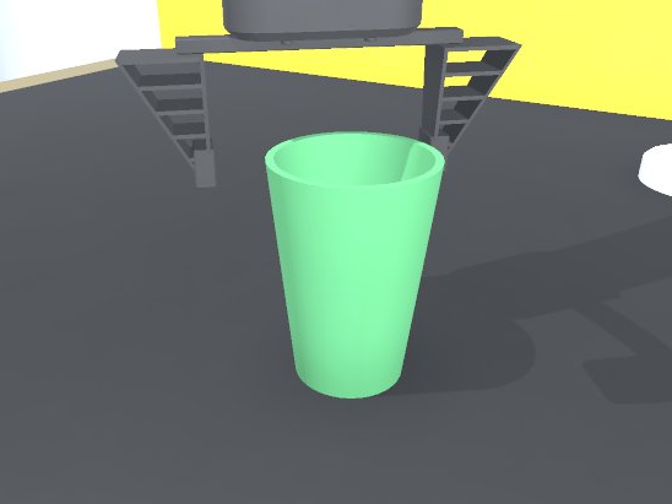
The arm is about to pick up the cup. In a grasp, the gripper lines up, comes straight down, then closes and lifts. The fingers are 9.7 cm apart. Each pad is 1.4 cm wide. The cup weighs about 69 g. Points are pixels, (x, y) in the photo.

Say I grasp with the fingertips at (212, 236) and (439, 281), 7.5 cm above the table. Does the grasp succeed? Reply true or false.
false
